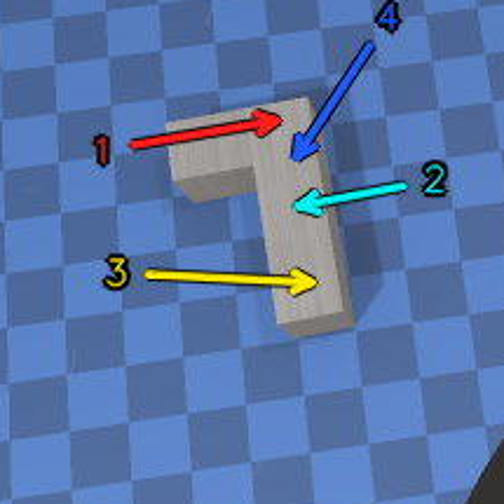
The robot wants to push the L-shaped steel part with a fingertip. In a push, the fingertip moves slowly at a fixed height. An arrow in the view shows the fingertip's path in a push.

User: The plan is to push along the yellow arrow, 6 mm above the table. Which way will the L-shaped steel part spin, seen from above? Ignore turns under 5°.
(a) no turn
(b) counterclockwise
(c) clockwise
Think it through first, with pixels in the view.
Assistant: The push goes from (148, 274) to (312, 282).
In the view, it goes mostly right.
The center of mass is at (279, 201). Projected to the push's height, it's at (282, 206).
The push's line passes below the center of mass.
Pushing right, below the center of mass, turns it counterclockwise.
Answer: b
